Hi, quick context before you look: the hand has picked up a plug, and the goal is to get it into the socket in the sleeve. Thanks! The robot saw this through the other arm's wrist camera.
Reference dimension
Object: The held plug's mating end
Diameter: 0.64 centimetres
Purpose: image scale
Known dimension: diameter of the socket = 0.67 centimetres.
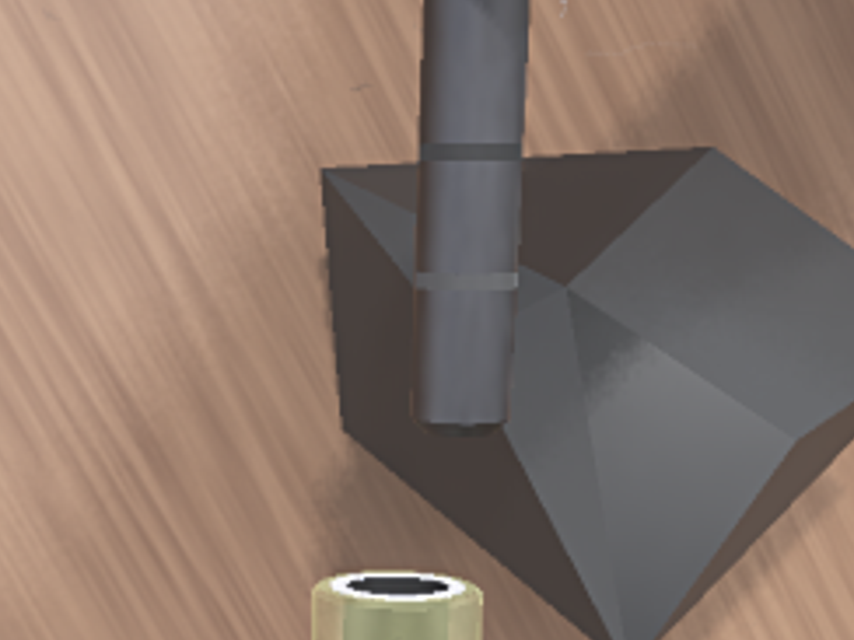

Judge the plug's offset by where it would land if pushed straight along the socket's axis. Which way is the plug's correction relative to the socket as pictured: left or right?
Left
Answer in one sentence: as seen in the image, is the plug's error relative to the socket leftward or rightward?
Its error is rightward.
